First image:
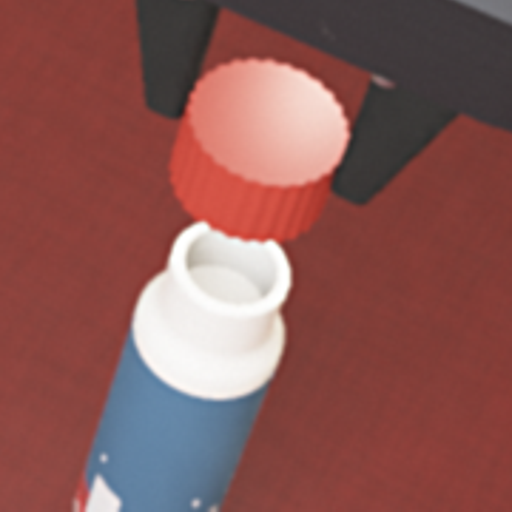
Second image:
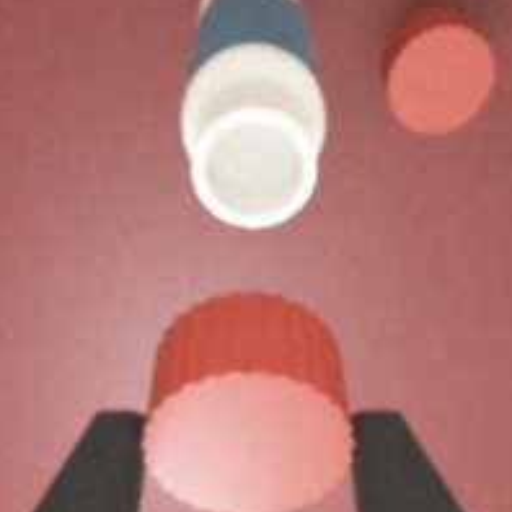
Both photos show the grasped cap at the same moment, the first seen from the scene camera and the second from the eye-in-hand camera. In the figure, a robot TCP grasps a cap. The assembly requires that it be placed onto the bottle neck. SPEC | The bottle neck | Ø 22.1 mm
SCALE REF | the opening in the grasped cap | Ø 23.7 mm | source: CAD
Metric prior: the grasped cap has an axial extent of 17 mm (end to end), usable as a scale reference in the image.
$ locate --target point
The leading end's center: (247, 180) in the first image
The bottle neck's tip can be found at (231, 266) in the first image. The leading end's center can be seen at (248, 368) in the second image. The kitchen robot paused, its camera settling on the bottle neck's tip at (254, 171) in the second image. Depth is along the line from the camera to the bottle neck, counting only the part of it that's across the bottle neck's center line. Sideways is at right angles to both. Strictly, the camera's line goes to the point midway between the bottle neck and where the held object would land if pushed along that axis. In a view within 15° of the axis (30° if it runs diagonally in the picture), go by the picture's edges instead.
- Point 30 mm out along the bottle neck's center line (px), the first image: (265, 171)
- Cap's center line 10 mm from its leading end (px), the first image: (259, 146)
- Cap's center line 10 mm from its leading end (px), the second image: (248, 415)
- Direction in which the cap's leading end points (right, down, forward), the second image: [0.00, -0.69, 0.73]
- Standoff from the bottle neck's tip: 40.2 mm
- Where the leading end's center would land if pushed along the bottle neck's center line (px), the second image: (248, 231)
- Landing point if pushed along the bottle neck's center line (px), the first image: (202, 308)
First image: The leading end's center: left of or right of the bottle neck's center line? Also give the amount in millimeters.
2.4 mm left
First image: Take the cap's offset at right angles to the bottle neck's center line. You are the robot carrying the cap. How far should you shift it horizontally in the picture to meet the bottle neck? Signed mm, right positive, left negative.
+2.4 mm
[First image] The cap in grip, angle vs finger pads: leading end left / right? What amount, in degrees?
0.0°
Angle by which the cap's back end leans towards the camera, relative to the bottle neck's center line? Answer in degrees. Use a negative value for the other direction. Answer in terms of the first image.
0.0
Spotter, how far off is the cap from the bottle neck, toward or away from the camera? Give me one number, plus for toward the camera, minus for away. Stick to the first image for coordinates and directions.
+11.7 mm
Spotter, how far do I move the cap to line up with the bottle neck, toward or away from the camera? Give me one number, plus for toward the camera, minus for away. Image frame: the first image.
-11.7 mm
